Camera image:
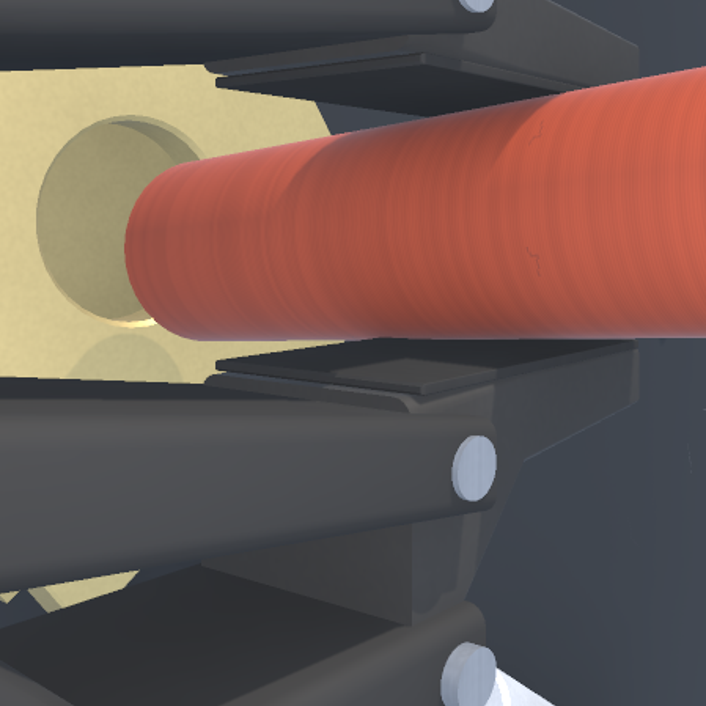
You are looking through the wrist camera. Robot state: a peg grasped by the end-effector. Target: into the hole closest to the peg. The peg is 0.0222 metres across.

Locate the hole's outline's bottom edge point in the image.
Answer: (137, 321)
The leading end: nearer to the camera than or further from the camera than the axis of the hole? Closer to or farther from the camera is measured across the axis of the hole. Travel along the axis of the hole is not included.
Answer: Further
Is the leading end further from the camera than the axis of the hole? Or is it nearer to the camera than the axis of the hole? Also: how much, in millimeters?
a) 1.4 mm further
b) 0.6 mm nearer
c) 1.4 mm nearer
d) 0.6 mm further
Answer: a
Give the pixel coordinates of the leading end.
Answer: (198, 251)
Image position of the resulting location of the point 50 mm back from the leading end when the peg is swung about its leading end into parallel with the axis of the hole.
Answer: (532, 259)
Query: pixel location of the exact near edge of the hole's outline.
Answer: (41, 218)
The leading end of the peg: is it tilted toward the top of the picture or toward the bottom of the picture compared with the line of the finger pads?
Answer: Down
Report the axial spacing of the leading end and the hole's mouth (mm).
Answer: 10.1 mm
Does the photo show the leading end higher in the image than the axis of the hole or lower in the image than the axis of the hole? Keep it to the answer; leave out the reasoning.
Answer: Lower
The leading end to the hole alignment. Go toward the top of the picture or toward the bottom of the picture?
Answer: Up
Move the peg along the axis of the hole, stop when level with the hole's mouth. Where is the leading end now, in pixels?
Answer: (148, 250)
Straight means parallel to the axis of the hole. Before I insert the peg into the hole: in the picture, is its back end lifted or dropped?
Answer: Lifted
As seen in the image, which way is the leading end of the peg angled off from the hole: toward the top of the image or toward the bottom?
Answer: bottom
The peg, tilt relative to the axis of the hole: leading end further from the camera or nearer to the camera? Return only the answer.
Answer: Further
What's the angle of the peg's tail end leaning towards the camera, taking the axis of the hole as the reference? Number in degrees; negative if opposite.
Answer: 3
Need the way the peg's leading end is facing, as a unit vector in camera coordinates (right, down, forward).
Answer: [-0.81, 0.07, 0.59]
